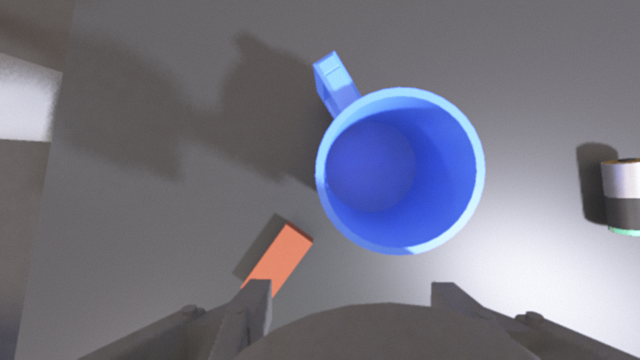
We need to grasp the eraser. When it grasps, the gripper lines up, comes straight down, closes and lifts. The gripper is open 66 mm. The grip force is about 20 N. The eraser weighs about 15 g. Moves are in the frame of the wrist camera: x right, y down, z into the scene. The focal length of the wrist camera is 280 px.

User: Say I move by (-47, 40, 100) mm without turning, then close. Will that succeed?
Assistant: No.

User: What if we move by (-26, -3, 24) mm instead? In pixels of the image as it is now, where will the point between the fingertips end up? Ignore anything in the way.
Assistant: (292, 275)

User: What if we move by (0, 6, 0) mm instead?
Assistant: (350, 316)

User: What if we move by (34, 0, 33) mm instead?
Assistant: (406, 274)
